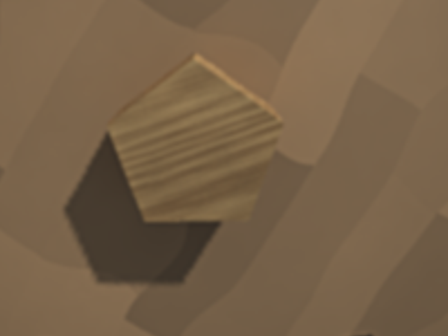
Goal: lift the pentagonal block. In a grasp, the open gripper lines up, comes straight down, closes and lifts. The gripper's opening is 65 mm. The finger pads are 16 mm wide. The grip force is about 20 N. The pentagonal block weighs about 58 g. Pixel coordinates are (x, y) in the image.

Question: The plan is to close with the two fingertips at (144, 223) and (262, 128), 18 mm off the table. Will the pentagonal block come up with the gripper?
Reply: No.
